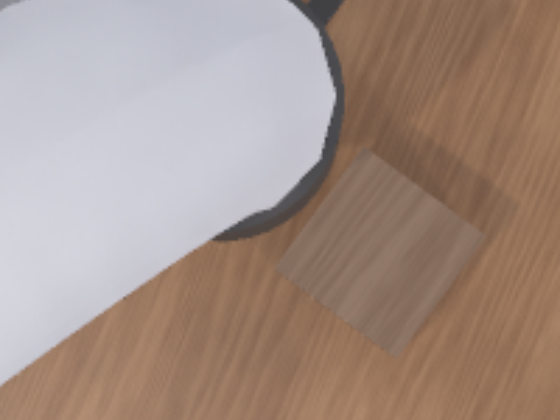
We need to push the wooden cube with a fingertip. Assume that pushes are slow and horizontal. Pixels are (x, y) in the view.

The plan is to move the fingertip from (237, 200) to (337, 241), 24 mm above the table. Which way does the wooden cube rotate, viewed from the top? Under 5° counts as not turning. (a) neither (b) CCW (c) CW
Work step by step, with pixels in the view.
In the view, it goes mostly right.
The center of mass is at (377, 254).
The push's line passes through the center of mass.
Pushing right, through the center of mass, slides it with almost no turn.
Answer: a
